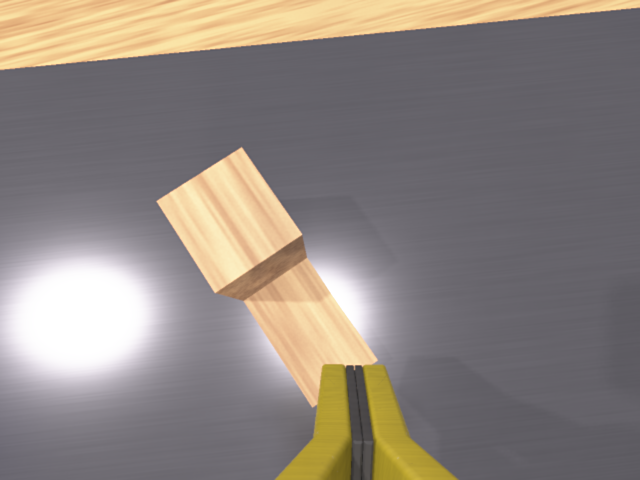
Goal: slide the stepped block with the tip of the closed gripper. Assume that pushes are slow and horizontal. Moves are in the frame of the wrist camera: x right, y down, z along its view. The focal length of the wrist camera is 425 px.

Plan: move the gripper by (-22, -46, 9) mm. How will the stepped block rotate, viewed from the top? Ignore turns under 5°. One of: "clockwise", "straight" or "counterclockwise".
counterclockwise
